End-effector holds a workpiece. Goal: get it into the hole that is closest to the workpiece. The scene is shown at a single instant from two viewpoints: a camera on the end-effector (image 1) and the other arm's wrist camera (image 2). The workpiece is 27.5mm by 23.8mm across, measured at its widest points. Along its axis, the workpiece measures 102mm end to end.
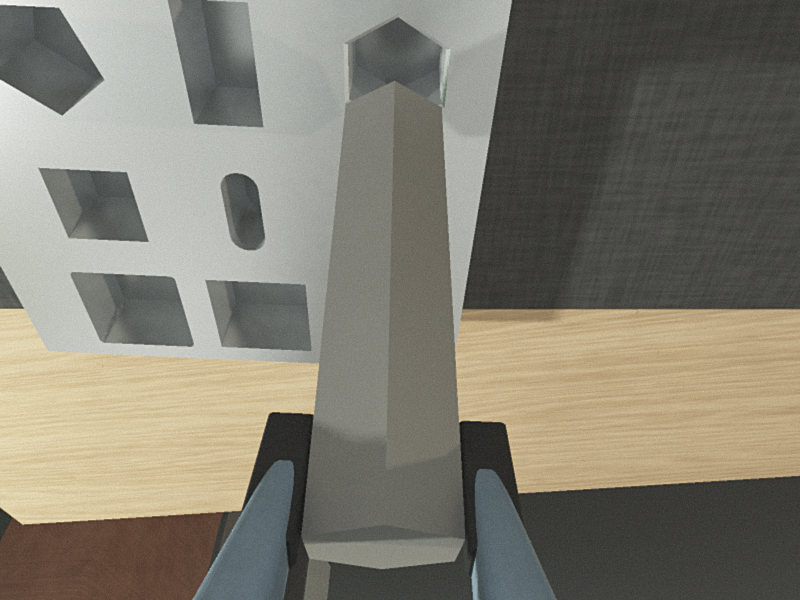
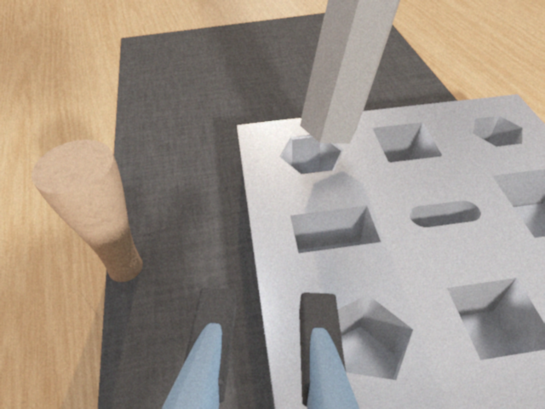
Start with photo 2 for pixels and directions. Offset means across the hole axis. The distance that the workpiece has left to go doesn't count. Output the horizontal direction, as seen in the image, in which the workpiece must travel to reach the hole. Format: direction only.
left
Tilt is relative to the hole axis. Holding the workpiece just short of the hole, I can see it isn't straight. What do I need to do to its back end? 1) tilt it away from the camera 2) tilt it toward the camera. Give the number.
2
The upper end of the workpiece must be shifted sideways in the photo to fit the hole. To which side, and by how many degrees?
Left, 10°
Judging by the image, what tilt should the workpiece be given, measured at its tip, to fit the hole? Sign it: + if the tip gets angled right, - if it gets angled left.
10°
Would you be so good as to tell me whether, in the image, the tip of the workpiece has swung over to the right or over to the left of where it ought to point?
It has swung 10° over to the left.
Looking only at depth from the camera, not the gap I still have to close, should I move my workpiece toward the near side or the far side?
Toward the near side.
